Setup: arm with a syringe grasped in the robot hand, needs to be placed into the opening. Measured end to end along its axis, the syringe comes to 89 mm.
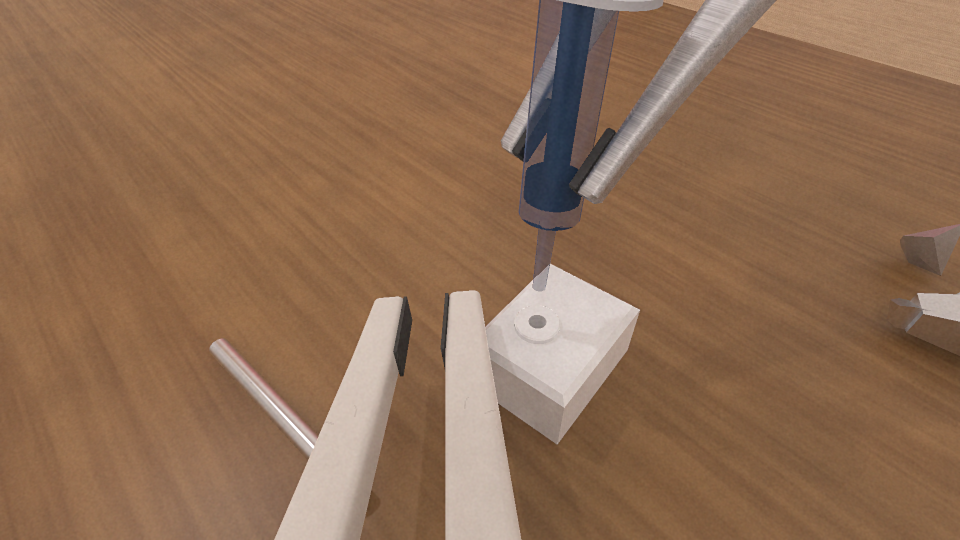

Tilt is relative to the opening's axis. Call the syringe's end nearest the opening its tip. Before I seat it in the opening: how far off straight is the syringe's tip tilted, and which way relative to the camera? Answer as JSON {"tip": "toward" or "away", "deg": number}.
{"tip": "toward", "deg": 7}

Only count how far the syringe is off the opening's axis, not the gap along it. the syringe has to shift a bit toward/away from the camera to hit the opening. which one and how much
toward, 1.0 mm

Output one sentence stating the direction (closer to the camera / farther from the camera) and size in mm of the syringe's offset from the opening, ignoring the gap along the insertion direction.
The syringe is 1.0 mm farther from the camera.

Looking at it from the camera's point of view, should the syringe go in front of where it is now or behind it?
front

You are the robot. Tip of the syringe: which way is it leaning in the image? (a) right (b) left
b

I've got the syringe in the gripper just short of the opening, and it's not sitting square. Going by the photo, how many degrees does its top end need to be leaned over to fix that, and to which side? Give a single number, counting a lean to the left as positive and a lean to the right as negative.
2°
